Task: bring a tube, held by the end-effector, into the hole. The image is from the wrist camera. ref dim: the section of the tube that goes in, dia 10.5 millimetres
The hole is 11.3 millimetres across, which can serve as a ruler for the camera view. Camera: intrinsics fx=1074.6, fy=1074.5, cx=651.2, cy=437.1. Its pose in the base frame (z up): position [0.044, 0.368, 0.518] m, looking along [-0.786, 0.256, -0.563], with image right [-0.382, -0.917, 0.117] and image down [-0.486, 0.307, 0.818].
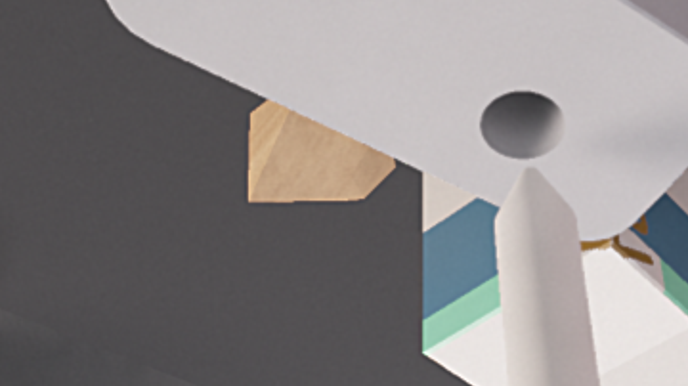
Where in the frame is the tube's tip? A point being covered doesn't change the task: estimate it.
[530, 174]
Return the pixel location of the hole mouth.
[522, 126]
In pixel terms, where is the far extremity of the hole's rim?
[525, 159]
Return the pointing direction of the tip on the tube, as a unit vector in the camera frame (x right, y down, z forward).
[-0.14, -0.82, 0.56]
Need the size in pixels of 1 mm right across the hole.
7.6
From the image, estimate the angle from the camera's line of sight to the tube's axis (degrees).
41
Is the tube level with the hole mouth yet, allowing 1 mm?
no
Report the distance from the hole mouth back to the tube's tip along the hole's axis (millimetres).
5.7
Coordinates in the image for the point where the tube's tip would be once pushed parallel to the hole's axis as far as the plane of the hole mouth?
[528, 146]
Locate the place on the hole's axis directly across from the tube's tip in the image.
[525, 154]
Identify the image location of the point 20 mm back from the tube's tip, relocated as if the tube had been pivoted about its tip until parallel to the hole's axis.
[539, 286]
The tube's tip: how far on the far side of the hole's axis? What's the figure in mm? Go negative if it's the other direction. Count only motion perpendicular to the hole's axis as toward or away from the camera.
3.4
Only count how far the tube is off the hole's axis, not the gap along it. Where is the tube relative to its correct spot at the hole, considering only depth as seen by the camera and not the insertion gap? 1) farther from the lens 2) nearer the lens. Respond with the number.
1
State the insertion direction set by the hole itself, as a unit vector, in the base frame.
[0.00, 0.00, -1.00]
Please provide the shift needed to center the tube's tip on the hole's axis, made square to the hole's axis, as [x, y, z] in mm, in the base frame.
[3.3, -1.0, 0.0]
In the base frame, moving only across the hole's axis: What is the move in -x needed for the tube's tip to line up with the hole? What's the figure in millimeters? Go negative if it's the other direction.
-3.3
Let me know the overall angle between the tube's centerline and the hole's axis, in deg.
1
